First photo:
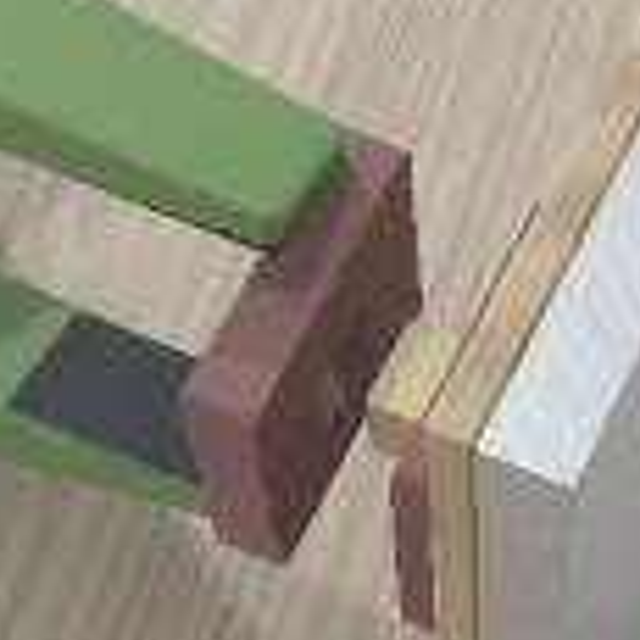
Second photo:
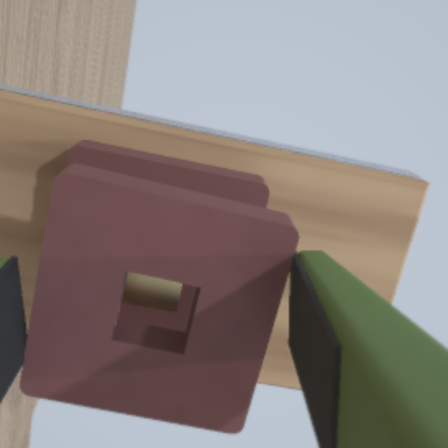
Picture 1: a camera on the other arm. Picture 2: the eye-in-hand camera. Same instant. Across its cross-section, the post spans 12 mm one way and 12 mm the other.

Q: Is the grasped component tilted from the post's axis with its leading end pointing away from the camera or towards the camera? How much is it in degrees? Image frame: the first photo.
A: 0°
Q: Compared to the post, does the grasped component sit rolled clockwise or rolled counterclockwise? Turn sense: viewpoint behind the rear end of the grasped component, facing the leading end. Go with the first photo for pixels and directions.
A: Clockwise
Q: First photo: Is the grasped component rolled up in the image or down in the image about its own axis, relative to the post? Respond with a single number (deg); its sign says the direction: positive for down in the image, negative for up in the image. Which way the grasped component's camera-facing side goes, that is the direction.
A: +2
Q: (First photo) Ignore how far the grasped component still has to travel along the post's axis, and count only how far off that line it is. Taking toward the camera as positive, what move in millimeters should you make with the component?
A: -2.2 mm
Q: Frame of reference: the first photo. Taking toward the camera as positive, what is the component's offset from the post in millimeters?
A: 2.2 mm
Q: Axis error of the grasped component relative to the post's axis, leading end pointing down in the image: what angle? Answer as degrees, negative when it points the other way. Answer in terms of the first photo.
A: 0
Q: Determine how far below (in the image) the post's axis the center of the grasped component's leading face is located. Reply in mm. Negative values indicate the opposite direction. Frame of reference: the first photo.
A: -0.2
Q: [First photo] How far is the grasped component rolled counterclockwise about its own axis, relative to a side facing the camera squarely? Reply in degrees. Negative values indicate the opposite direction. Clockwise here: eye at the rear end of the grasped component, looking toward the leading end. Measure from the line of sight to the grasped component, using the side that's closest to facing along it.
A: +23
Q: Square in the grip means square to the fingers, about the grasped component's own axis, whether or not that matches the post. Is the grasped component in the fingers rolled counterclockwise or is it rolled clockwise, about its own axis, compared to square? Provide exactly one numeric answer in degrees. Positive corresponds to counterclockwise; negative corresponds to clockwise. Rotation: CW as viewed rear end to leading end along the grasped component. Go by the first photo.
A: -15
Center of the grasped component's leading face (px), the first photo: (346, 365)
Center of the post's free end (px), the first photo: (389, 384)
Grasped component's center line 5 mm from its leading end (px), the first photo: (308, 350)
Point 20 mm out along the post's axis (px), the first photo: (240, 324)
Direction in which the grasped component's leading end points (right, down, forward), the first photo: [0.92, 0.35, -0.18]
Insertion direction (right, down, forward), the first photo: [0.92, 0.35, -0.18]
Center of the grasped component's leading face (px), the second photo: (159, 294)
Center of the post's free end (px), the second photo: (150, 278)
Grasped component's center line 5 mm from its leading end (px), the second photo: (157, 304)
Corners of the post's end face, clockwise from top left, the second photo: (124, 242), (188, 254), (176, 312), (114, 301)
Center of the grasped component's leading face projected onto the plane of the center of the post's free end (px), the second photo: (160, 283)
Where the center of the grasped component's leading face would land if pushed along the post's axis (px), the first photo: (386, 381)
